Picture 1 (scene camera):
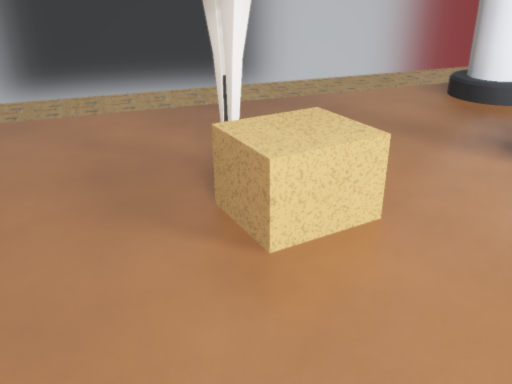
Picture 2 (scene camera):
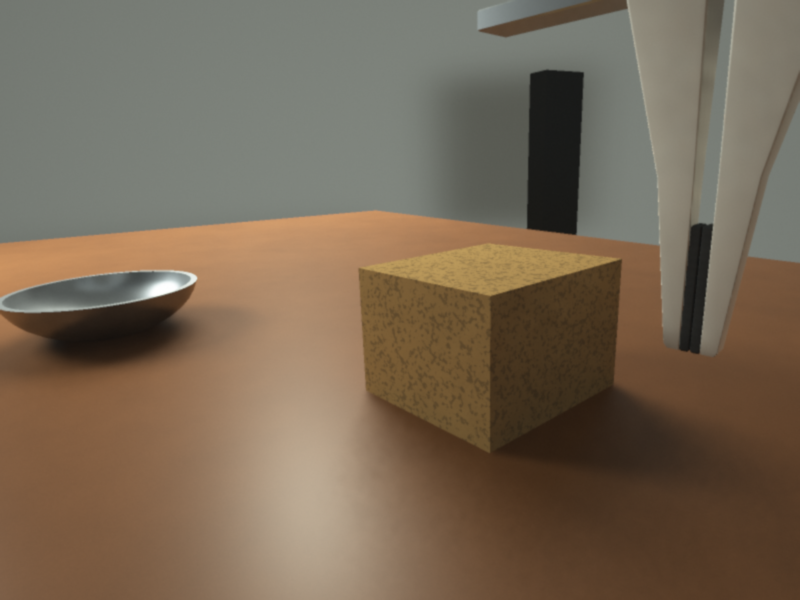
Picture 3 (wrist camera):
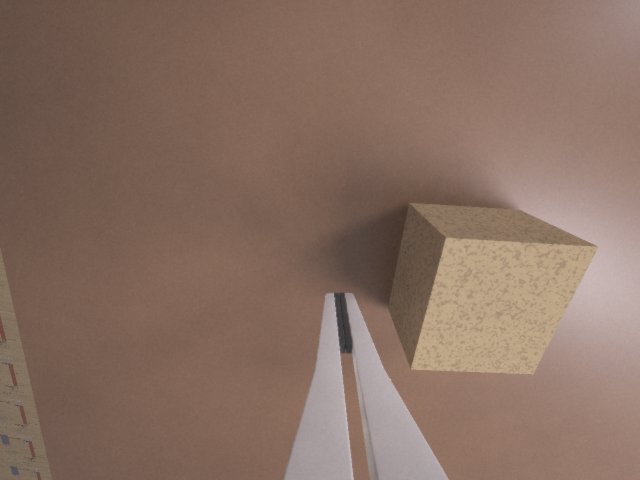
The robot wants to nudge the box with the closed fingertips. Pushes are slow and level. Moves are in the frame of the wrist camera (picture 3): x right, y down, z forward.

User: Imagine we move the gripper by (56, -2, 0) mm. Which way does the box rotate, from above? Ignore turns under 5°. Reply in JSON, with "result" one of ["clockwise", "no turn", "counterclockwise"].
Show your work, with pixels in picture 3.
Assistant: The push goes from (339, 296) to (455, 292).
In picture 3, it goes mostly right.
The center of mass is at (468, 284). Projected to the push's height, it's at (474, 292).
The push's line passes through the center of mass.
Pushing right, through the center of mass, slides it with almost no turn.
Answer: {"result": "no turn"}
